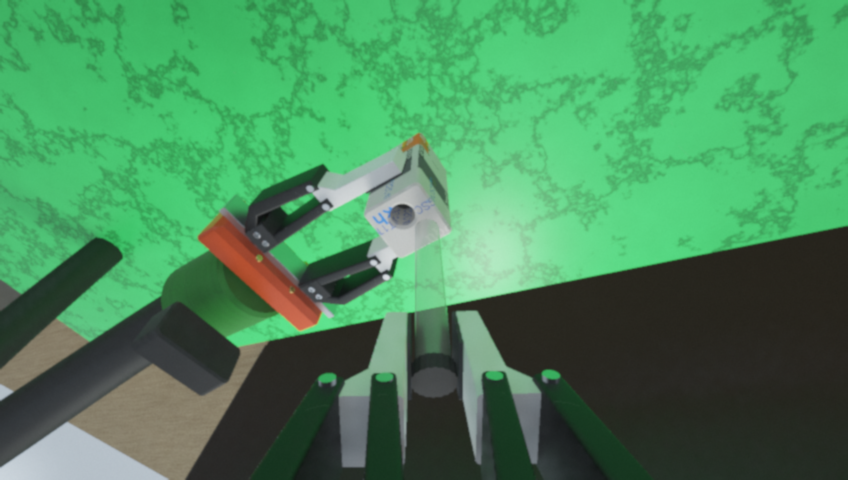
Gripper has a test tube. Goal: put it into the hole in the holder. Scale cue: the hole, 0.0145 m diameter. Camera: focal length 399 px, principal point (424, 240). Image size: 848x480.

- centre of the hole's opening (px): (402, 216)
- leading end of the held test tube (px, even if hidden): (426, 228)
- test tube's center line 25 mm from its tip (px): (428, 255)
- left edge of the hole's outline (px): (389, 215)
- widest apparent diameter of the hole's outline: 26 px
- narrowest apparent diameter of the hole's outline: 22 px
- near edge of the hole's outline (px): (402, 204)
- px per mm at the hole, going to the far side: 1.5
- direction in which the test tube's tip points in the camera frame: [-0.02, -0.56, 0.83]
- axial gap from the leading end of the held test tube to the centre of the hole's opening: 5.1 mm
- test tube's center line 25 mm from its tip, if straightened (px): (426, 254)
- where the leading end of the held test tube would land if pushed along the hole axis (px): (427, 224)
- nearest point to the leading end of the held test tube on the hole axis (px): (401, 220)
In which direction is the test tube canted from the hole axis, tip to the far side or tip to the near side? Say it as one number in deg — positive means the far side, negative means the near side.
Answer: -1.1
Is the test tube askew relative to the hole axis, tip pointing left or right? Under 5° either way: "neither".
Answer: neither
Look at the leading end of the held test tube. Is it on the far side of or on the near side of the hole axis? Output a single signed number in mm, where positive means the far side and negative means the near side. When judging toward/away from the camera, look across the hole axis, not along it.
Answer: 4.2
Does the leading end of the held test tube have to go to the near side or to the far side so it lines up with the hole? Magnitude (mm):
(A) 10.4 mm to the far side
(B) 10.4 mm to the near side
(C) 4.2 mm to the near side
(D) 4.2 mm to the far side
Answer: C
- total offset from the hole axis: 14.8 mm
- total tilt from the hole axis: 2.2°
